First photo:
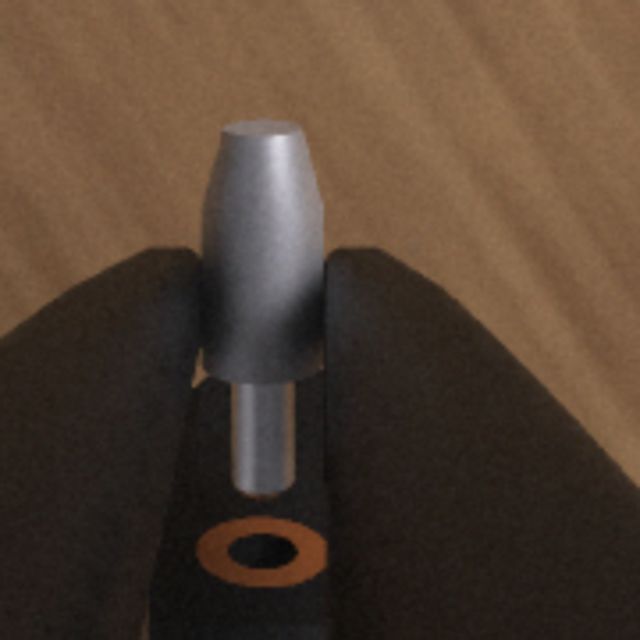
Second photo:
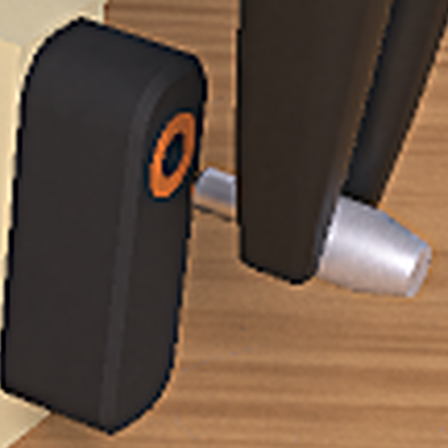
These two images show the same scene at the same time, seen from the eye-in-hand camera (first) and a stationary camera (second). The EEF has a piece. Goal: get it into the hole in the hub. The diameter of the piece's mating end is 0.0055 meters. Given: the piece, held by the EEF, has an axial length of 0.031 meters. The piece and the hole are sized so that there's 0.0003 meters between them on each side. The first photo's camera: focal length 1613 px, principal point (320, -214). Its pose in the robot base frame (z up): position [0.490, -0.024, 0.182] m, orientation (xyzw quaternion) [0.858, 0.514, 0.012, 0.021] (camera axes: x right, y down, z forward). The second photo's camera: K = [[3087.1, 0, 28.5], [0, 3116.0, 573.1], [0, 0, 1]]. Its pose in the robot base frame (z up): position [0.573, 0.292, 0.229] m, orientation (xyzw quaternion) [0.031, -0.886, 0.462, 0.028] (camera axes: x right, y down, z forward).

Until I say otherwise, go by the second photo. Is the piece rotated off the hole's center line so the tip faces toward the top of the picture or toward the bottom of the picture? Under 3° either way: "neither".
neither
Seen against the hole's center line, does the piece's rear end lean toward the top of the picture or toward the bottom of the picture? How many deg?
Down, 1°
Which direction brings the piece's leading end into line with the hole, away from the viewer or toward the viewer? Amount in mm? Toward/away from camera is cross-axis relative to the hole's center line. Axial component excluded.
Toward, 1.8 mm
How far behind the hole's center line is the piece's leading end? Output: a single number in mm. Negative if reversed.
1.8
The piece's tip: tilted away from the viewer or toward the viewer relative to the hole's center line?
Toward
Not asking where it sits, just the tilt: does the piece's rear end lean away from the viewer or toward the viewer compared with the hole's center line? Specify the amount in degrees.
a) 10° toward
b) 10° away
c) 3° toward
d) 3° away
d
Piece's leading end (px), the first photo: (262, 489)
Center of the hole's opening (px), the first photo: (262, 551)
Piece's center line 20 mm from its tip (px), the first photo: (262, 258)
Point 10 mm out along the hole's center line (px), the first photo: (267, 436)
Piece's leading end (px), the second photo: (197, 186)
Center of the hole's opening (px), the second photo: (173, 155)
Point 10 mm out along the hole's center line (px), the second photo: (241, 179)
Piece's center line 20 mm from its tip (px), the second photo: (337, 240)
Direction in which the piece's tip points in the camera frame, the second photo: [-0.86, -0.38, 0.34]
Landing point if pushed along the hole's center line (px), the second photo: (171, 176)
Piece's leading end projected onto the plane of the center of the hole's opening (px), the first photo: (260, 532)
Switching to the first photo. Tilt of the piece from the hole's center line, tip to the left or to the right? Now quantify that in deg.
Right, 2°
